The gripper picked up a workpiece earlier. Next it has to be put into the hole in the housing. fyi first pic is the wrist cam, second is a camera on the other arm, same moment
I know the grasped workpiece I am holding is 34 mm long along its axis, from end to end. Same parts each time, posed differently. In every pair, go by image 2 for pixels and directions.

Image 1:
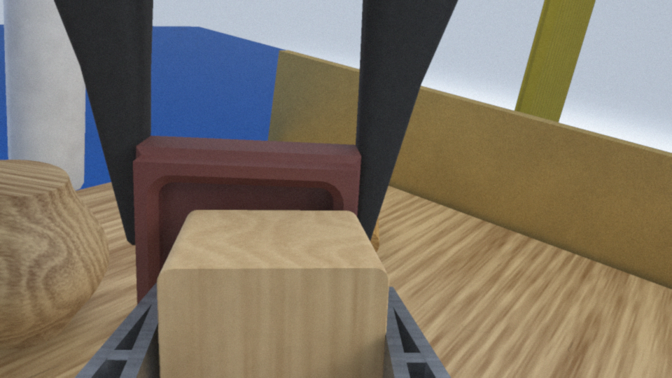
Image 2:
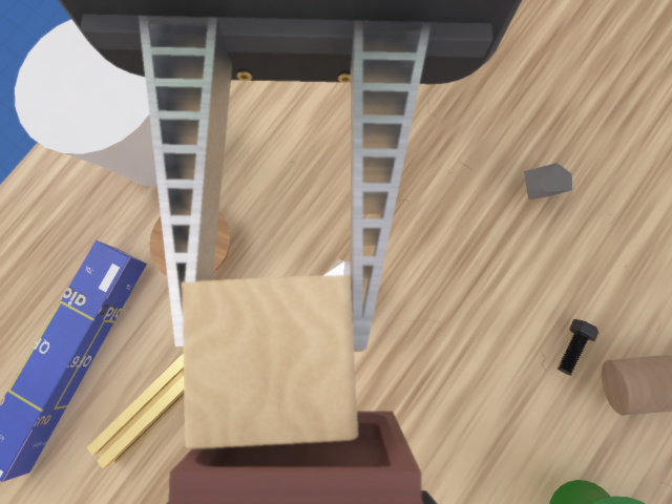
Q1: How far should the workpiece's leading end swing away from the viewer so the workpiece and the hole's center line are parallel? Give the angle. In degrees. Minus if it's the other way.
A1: -2

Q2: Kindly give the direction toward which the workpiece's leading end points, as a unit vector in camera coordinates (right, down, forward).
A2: [0.05, 1.00, -0.08]

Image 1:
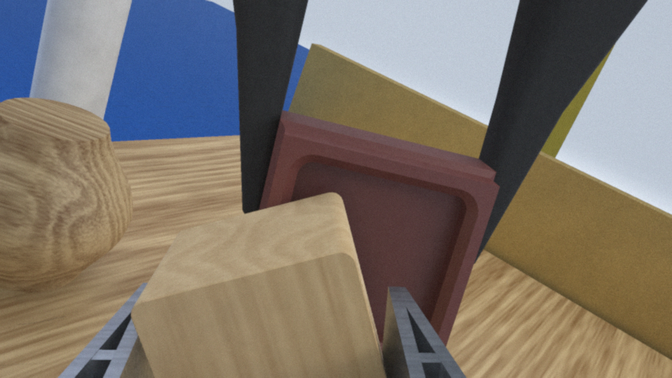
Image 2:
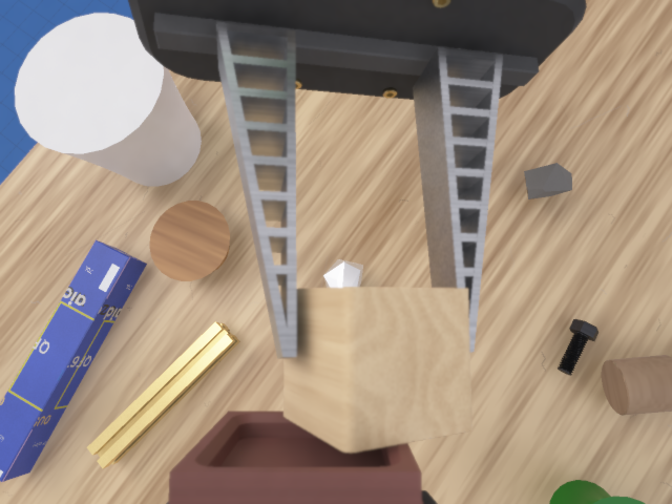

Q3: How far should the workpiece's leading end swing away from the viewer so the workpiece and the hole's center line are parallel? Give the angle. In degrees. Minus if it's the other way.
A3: 0

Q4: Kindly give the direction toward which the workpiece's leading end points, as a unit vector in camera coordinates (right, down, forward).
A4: [0.00, 0.99, -0.11]

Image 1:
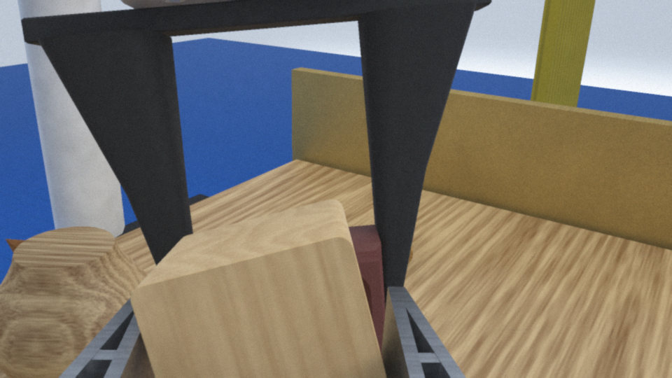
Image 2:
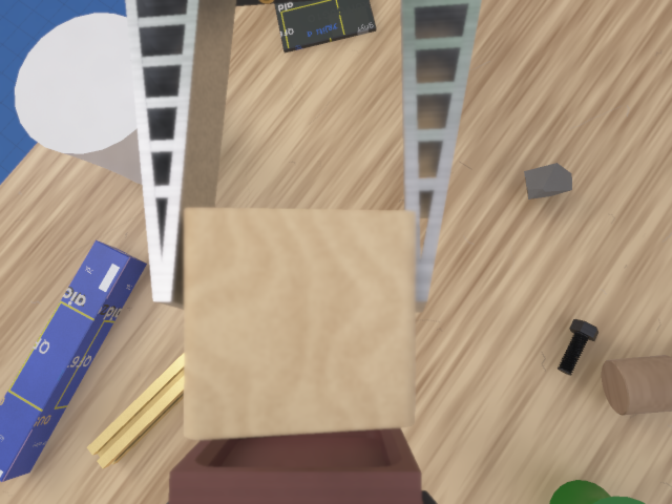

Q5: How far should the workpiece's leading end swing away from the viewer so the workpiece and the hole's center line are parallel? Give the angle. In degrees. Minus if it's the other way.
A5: -6

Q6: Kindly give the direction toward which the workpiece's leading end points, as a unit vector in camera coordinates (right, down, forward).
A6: [0.00, 1.00, 0.00]

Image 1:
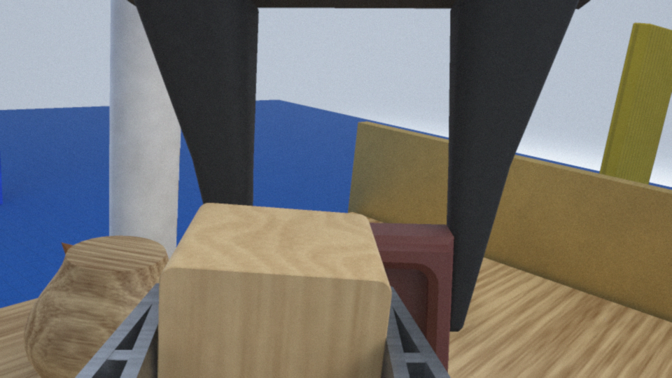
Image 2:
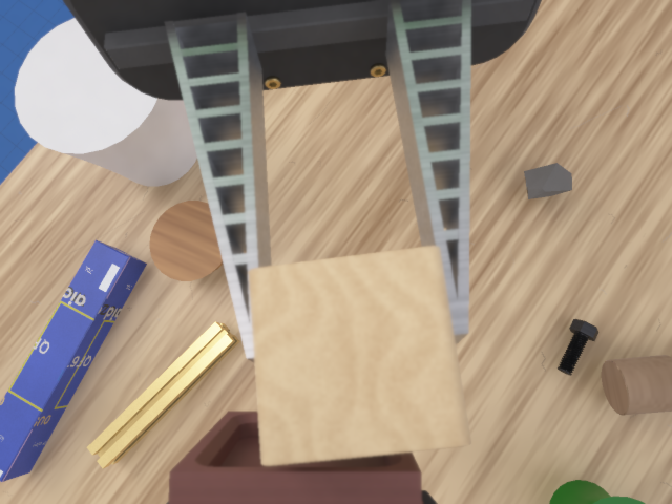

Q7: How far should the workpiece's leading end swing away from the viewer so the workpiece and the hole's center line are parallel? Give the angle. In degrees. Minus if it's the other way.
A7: 7

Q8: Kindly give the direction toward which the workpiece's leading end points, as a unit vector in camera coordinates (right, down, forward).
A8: [0.11, 0.97, -0.22]
